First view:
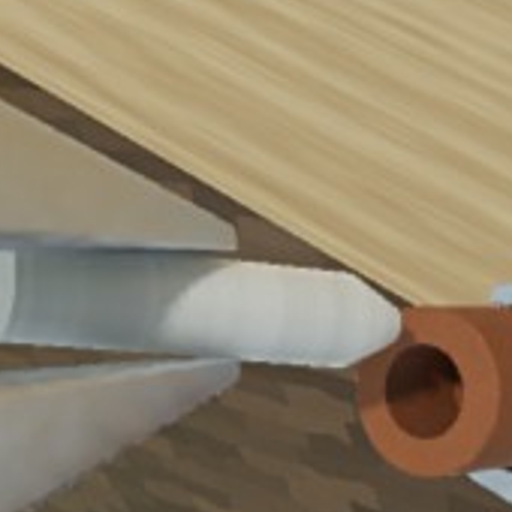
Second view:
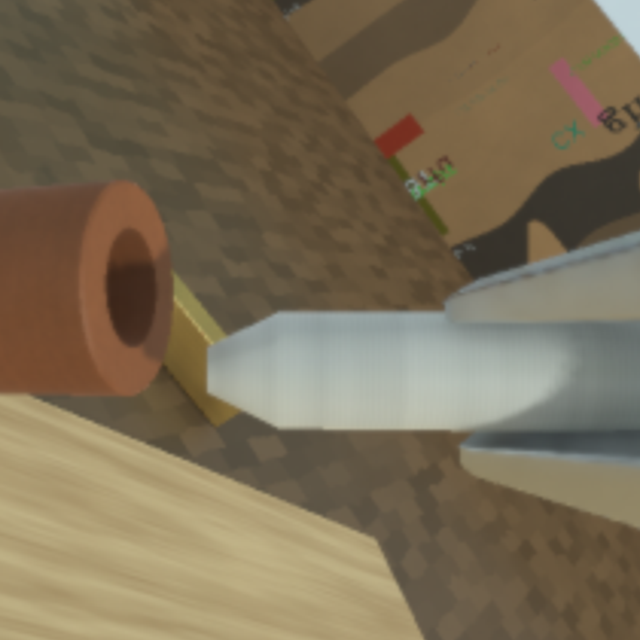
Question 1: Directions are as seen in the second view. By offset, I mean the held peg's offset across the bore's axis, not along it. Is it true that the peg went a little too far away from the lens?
Yes
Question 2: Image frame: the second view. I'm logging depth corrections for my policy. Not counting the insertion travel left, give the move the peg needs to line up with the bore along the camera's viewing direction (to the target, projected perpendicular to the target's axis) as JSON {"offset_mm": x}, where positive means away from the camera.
{"offset_mm": -1.4}
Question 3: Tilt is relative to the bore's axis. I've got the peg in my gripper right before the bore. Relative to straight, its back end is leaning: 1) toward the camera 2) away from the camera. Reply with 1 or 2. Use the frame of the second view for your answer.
2
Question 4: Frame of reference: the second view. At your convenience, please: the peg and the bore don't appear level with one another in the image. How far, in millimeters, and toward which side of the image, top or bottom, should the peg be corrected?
Toward the top, 9.2 mm
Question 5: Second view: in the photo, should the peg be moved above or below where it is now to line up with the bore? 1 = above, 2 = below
1
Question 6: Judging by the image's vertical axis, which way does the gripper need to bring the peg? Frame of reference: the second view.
Up
